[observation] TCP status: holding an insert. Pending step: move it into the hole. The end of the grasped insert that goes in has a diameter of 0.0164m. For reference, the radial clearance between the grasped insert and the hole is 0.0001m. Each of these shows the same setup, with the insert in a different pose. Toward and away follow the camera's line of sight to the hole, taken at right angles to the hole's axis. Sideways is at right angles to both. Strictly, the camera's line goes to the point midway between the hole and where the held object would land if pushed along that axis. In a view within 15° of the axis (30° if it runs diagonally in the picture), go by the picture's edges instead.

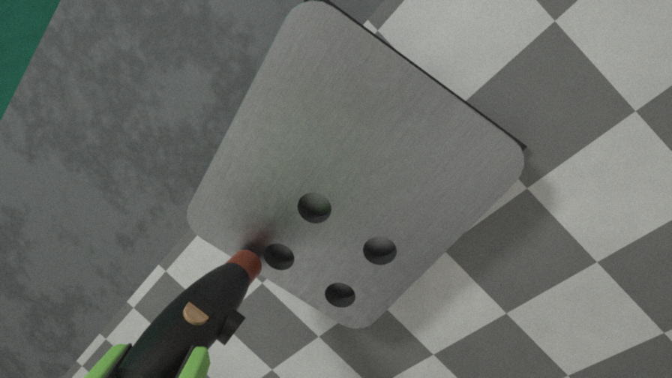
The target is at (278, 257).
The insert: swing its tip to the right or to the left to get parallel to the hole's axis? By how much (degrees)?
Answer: left, 8.1 deg
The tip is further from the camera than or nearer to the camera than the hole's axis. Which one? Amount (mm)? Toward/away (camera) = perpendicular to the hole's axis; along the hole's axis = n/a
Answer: further, 9.1 mm
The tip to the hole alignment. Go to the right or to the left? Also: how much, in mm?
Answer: right, 12.4 mm
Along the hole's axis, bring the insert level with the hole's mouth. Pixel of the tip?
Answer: (251, 257)

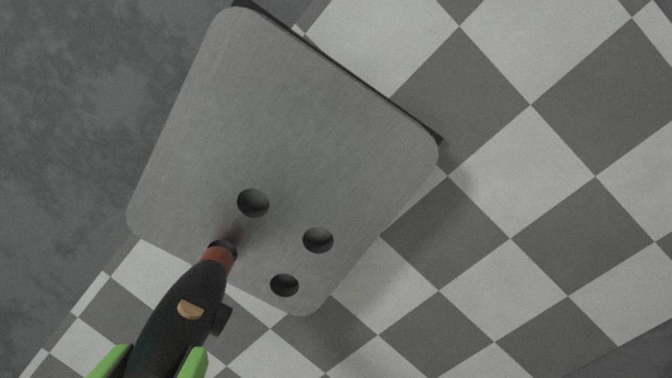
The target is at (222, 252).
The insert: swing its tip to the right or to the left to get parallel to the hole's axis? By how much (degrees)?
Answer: 0.0 deg
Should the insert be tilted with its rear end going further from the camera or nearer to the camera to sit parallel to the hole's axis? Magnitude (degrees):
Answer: 0.0 deg
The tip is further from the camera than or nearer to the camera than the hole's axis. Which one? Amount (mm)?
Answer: 0.0 mm
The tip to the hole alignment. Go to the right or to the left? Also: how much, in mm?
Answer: 0.0 mm
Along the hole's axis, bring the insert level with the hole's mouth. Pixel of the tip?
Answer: (222, 252)

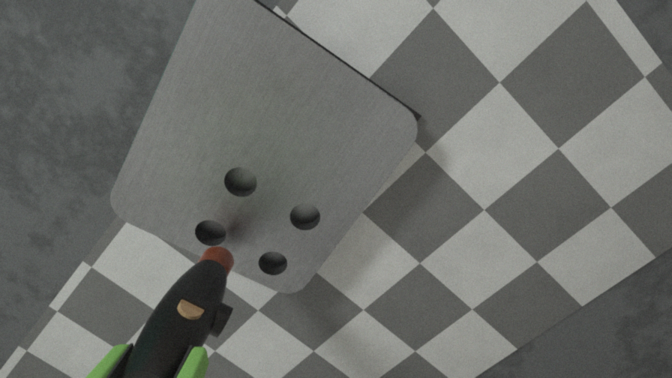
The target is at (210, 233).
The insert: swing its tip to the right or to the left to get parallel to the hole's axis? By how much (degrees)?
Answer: left, 4.2 deg
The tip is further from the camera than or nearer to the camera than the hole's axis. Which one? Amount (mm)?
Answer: further, 4.1 mm
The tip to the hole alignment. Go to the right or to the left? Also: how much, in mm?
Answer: left, 9.7 mm
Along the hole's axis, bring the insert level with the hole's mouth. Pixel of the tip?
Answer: (224, 245)

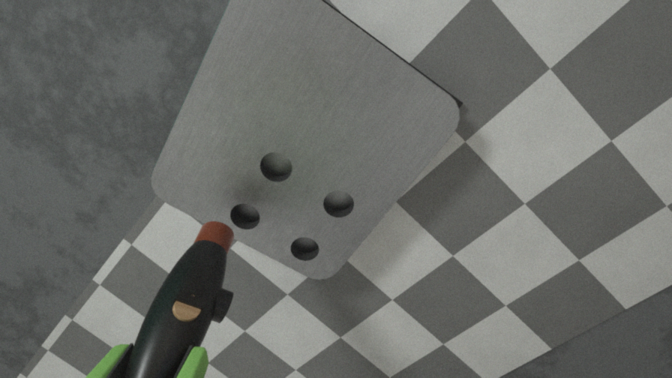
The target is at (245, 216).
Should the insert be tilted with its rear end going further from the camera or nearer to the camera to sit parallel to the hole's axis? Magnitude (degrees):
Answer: nearer, 14.3 deg
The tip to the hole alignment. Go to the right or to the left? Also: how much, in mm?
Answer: right, 8.1 mm
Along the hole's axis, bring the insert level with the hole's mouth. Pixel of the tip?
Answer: (230, 211)

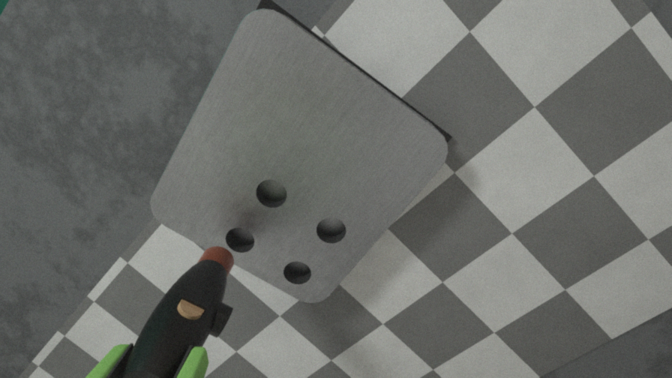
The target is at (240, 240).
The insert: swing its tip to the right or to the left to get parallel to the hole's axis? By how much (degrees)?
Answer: right, 0.3 deg
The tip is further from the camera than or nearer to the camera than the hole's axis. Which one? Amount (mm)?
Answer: further, 3.7 mm
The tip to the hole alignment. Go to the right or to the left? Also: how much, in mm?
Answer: right, 5.0 mm
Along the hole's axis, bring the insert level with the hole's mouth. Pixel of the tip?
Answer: (229, 241)

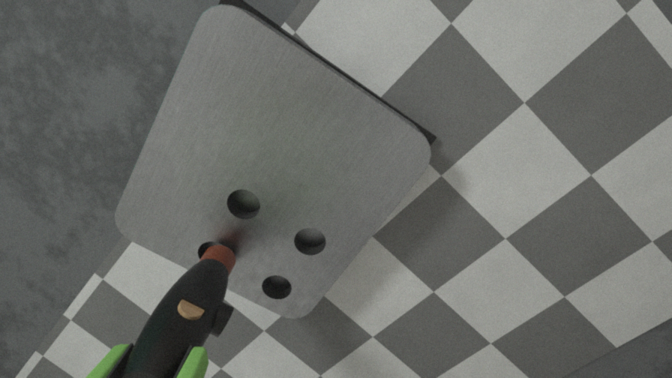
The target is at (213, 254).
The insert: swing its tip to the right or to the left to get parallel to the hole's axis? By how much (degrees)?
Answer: left, 0.5 deg
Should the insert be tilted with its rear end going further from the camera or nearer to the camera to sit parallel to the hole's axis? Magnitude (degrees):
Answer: nearer, 1.2 deg
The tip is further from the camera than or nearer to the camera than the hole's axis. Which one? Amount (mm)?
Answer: nearer, 3.1 mm
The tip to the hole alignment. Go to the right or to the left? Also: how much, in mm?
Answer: left, 4.0 mm
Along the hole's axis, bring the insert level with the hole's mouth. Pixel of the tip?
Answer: (222, 254)

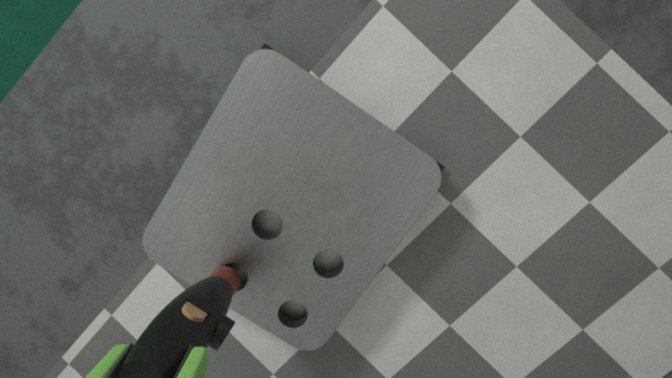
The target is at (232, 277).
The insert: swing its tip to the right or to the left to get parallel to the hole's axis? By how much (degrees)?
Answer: left, 1.4 deg
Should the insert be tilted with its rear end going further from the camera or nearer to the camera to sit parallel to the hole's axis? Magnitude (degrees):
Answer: nearer, 2.4 deg
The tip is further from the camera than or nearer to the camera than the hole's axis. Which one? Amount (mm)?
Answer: further, 1.8 mm
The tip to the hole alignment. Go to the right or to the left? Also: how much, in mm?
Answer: right, 2.1 mm
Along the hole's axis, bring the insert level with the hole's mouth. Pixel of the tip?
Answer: (227, 277)
